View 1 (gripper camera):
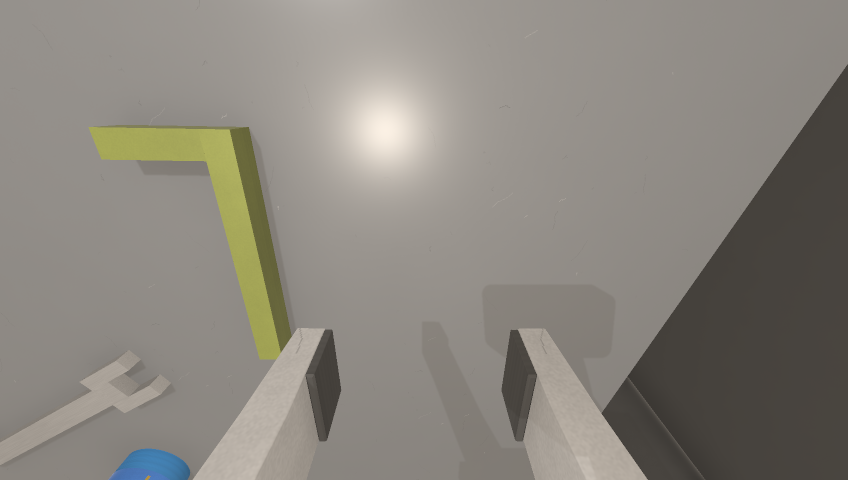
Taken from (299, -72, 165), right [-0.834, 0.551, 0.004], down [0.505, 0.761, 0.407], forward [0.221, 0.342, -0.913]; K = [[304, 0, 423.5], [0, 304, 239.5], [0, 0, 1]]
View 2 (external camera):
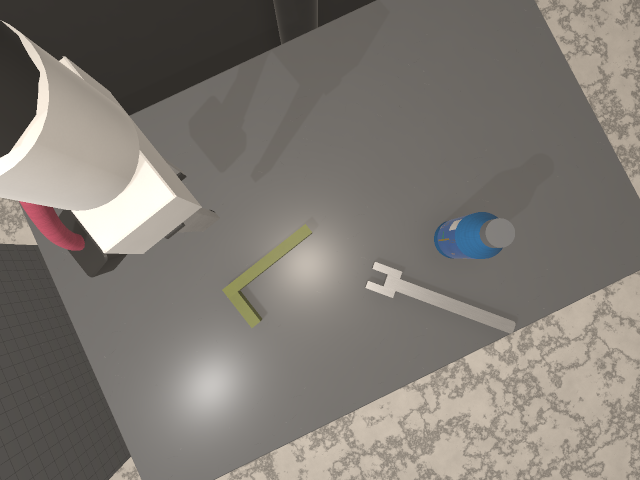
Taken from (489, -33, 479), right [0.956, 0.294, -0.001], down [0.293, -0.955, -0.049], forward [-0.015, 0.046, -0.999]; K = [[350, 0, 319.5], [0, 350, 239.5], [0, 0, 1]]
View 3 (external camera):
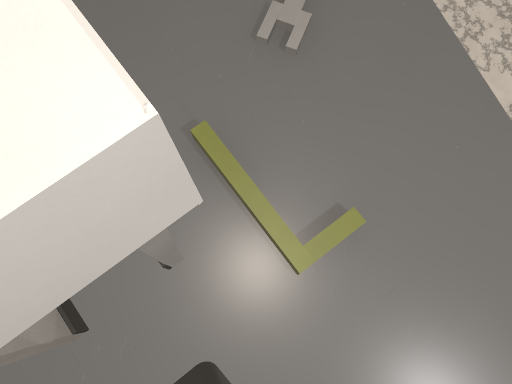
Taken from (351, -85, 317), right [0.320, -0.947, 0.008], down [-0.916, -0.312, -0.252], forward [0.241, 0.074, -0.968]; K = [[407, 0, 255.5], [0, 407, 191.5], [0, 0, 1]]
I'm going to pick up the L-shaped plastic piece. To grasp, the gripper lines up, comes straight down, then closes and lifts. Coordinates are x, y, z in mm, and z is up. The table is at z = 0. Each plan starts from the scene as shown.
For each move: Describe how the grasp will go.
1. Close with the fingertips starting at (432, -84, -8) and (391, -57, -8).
A finger hits the table on the way in.
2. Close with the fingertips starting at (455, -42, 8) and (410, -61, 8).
A finger hits the L-shaped plastic piece on the way in.
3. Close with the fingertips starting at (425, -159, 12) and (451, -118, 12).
It's held firmly, and lifts cleanly.
